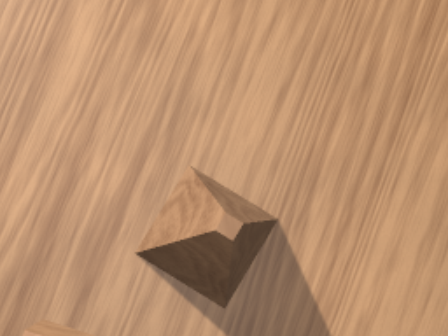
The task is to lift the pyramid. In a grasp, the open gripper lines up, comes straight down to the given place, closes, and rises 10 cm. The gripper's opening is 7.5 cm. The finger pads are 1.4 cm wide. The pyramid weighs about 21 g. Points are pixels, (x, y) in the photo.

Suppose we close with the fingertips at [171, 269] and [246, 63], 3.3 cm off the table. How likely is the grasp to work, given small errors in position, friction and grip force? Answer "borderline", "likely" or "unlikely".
borderline
